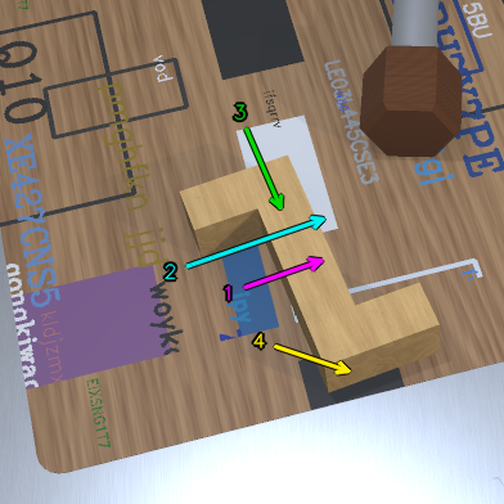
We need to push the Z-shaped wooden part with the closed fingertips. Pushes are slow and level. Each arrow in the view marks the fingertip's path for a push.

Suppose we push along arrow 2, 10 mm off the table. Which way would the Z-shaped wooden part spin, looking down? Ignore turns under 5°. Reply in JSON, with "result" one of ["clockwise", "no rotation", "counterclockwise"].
{"result": "clockwise"}
